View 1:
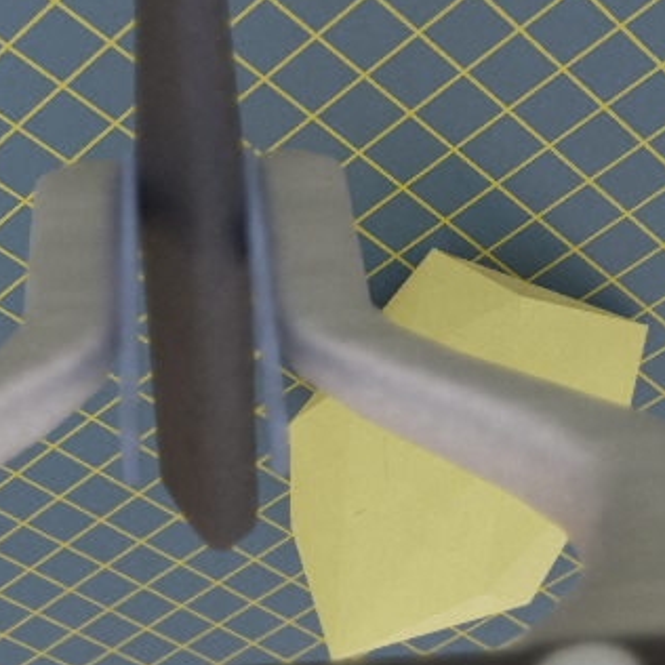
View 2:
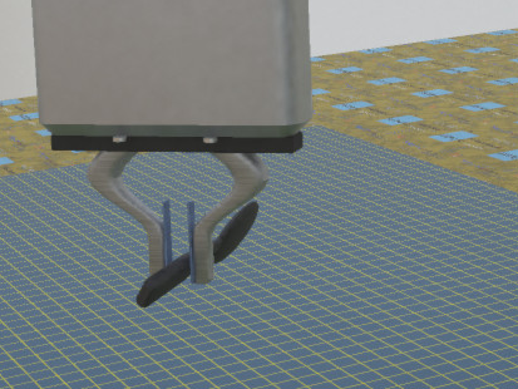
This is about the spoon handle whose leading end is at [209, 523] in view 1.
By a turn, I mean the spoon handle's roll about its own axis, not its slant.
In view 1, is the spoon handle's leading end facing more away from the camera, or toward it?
Away
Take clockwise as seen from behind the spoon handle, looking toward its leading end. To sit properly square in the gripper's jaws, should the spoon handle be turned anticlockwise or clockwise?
Clockwise
